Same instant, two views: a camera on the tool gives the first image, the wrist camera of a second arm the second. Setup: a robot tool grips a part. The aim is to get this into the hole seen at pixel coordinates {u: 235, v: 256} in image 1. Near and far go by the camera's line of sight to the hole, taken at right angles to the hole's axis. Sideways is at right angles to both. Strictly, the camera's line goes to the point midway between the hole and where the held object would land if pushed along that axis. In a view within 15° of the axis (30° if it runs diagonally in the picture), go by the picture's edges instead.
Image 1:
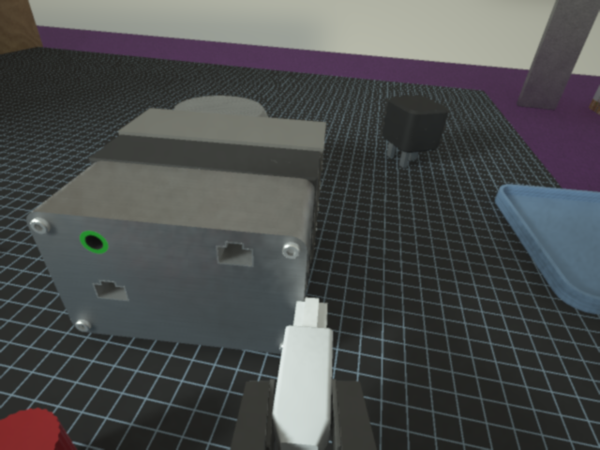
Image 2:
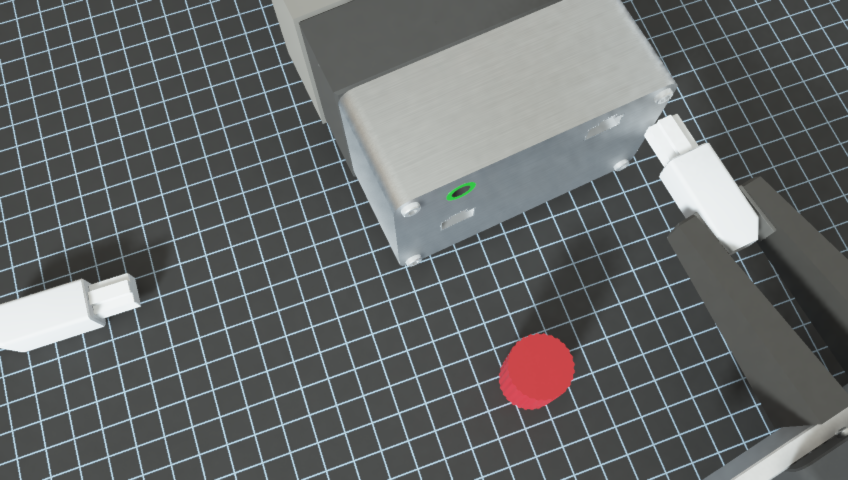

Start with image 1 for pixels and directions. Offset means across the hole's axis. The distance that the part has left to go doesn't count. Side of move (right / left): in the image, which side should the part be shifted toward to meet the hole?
Left
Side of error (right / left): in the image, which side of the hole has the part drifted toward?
Right
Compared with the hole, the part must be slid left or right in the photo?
Left
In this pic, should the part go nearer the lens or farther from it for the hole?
Nearer
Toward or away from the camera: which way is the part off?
Away from the camera
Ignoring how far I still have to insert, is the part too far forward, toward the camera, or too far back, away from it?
It's too far back.
